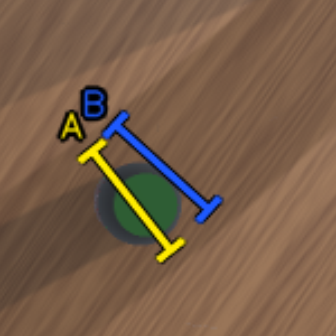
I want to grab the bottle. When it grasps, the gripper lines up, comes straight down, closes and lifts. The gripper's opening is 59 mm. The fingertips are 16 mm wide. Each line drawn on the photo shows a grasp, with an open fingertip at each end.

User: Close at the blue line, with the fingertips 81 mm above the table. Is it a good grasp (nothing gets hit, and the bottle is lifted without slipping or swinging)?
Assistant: No.
